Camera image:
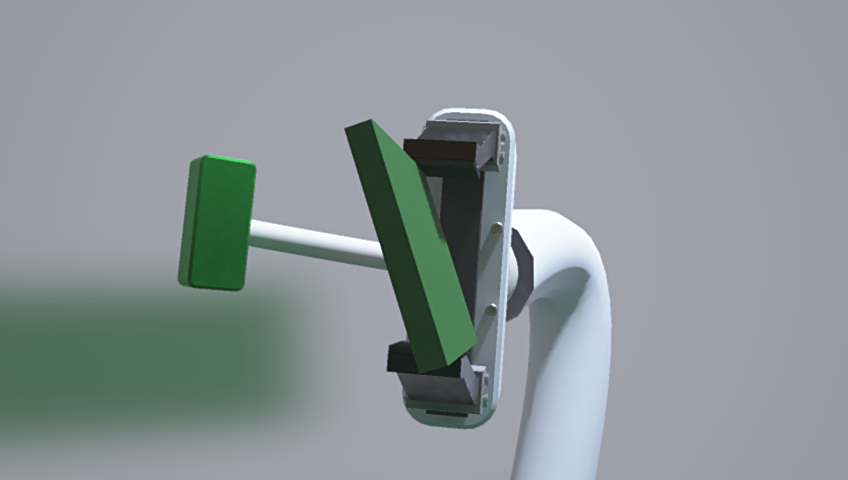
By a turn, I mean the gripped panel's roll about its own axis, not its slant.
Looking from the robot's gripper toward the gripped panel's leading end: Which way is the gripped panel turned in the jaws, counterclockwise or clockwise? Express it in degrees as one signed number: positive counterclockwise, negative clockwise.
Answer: -21.6

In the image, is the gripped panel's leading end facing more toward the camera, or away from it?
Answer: toward
